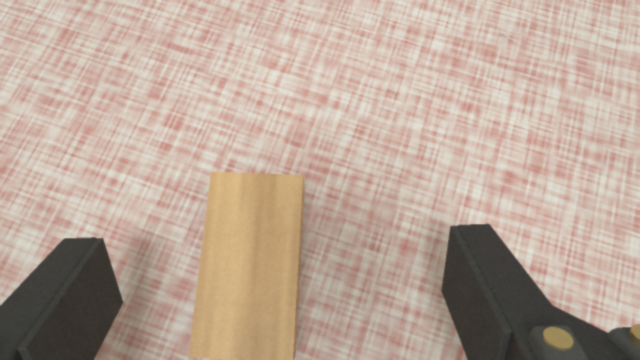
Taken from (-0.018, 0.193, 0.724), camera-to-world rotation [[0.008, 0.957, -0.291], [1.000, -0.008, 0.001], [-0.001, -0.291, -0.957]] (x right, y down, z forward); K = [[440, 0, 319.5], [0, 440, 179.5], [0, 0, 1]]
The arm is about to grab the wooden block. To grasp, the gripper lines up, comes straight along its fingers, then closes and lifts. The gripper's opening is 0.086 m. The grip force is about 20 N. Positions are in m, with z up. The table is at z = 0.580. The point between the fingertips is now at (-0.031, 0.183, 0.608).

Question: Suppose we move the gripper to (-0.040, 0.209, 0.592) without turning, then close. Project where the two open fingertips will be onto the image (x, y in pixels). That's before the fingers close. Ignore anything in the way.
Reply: (230, 244) and (515, 234)

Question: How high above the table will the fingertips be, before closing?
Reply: 0.012 m

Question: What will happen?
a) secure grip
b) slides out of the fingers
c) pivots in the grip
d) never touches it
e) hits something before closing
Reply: e
